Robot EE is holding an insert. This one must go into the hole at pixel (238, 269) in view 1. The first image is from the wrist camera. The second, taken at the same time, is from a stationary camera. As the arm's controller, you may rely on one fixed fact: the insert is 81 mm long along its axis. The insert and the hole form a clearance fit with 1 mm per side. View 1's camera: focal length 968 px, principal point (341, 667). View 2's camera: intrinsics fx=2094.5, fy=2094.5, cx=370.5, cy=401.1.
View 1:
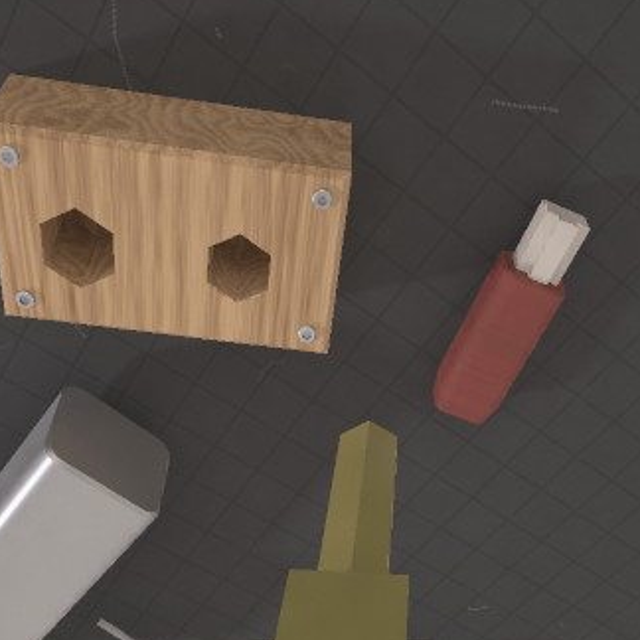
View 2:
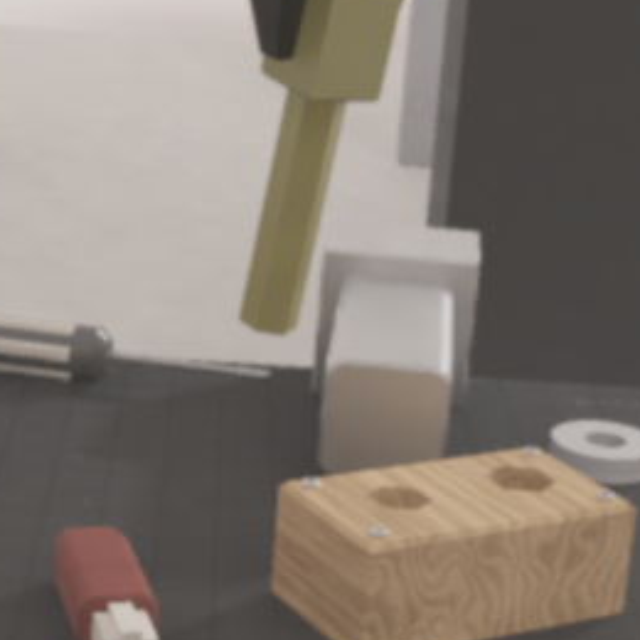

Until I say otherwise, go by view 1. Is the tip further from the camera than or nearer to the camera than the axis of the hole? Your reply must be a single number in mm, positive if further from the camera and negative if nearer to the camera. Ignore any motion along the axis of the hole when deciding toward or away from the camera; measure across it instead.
16.5
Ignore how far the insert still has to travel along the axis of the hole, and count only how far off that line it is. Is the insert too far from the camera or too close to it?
Too far from the camera, by 16.5 mm.
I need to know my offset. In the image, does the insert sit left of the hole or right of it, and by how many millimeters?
Right of it, 30.0 mm
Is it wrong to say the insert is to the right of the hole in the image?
No
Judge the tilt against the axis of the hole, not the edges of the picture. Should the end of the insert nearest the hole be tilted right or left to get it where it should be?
left
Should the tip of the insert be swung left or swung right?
It should be swung left.
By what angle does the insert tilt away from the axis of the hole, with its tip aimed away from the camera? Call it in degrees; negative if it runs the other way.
6
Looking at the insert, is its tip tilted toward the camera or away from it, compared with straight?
away
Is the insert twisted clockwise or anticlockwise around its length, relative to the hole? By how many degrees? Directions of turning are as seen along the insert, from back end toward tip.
Anticlockwise, 8°
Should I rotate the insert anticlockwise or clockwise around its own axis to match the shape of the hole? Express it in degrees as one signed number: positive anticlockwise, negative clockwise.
-8
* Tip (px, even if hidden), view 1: (368, 449)
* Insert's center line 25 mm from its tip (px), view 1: (361, 514)
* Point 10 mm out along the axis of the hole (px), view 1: (235, 291)
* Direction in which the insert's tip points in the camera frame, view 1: [0.08, -0.66, 0.75]
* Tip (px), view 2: (267, 325)
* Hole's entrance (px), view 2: (399, 497)
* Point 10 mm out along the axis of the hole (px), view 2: (403, 457)
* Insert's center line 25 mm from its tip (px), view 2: (289, 222)
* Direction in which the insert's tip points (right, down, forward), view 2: [-0.22, 0.91, 0.36]
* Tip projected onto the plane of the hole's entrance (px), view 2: (255, 490)
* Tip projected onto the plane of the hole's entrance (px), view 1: (365, 346)
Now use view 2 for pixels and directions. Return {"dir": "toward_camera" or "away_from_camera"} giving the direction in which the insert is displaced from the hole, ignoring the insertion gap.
{"dir": "toward_camera"}
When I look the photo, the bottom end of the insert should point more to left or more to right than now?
right
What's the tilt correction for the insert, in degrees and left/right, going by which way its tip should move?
8° right
